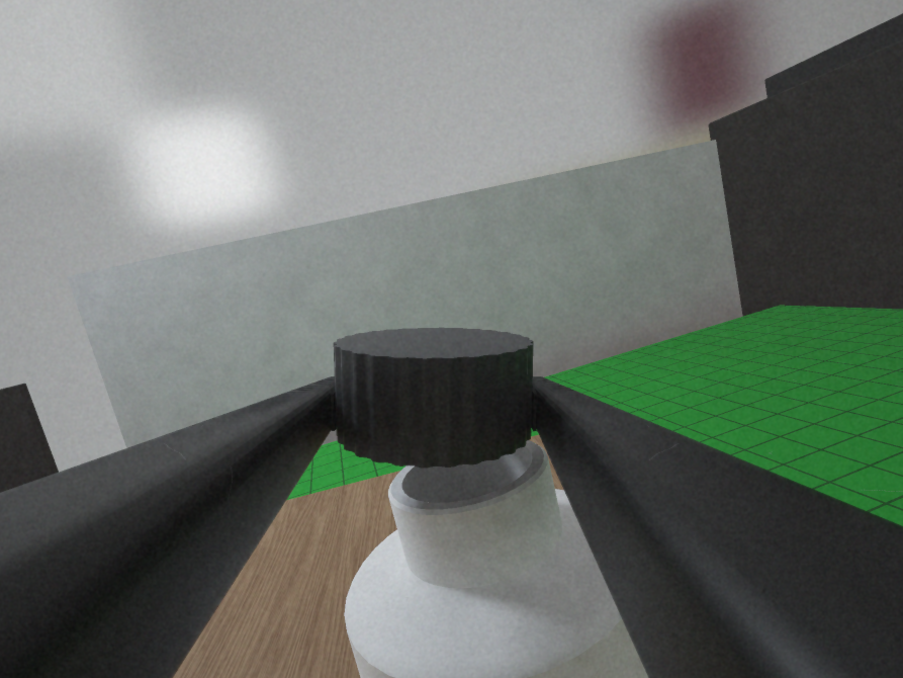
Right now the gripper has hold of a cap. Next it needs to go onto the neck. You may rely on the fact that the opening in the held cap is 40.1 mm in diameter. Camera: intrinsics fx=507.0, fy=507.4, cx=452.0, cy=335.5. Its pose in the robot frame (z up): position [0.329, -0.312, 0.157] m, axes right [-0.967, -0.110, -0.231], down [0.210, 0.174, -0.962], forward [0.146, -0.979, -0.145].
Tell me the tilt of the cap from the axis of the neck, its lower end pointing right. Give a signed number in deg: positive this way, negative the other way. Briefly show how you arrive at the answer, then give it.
Lower end at (434, 429)
20 mm back along its center line: (434, 343)
If it were straight, that would be at (413, 345)
The difference has a component of 20.7 px right
At about 4.49 px/mm, that's 20.7 / 4.49 = 4.6 mm
Its rear end leans asin(4.6 / 20) = 13° that way, so its lower end points left
Answer: -13

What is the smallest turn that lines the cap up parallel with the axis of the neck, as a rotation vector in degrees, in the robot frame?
[-2, 13, 0]

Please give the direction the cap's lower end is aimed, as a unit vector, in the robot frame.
[0.23, 0.03, -0.97]

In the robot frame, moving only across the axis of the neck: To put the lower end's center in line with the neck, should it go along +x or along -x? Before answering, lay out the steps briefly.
Move right ≈ 5.0 mm, along [-0.98, -0.20, 0.00]
Move farther from the camera ≈ 2.2 mm, along [0.20, -0.98, 0.00]
x: 5.0 × -0.98 + 2.2 × 0.2 = -4.5 mm
Answer: -x
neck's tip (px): (466, 468)
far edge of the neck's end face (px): (458, 442)
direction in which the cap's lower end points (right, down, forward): [0.00, 0.99, 0.14]
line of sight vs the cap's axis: 71°
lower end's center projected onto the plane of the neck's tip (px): (446, 477)
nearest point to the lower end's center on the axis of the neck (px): (455, 421)
